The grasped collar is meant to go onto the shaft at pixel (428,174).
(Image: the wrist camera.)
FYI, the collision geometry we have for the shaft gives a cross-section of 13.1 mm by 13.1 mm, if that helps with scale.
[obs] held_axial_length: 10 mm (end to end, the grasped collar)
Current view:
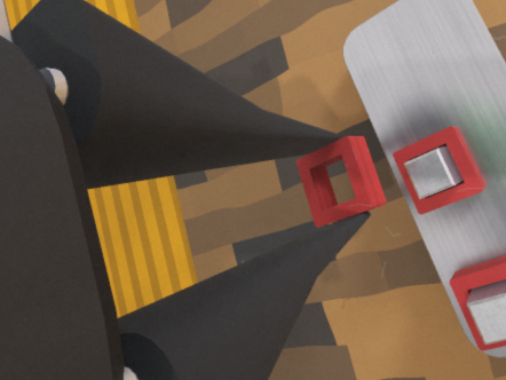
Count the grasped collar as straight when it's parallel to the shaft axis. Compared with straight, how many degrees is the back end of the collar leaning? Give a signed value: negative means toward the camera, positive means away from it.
+9°
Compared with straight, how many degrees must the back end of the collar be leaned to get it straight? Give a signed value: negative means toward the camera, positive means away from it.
-9°
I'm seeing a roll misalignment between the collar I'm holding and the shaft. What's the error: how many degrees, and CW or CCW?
3° CW
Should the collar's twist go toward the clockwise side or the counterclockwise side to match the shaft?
counterclockwise
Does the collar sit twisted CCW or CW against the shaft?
It sits twisted 3° CW.
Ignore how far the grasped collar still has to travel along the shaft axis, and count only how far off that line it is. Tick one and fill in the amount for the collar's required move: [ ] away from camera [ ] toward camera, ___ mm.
Toward camera, 27.0 mm
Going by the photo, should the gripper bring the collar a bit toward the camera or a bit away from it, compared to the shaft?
A bit toward the camera, 27.0 mm.
